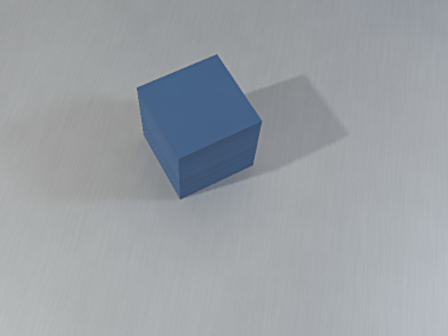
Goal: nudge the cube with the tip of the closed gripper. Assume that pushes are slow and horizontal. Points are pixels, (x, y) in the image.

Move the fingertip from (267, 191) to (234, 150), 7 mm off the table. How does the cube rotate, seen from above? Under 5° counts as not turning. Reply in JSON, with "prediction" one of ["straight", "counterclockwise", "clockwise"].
{"prediction": "counterclockwise"}

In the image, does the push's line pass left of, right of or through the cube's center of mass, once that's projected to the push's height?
Right of it

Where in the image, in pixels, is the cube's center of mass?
(198, 128)
